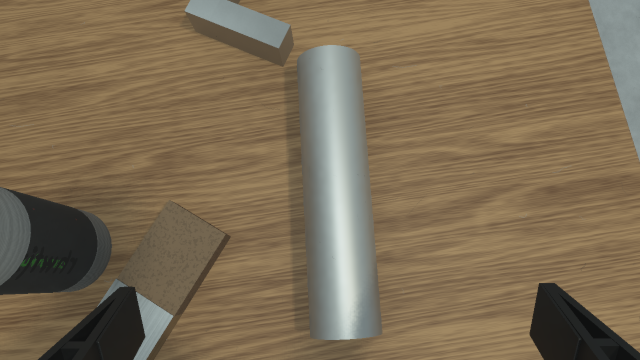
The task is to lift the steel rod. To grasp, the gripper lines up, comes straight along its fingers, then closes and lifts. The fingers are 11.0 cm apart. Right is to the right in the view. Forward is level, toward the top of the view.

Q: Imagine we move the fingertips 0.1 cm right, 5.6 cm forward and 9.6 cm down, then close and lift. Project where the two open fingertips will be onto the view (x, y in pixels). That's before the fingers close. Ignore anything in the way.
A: (227, 186) and (443, 183)

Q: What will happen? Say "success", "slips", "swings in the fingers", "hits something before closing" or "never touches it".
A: success
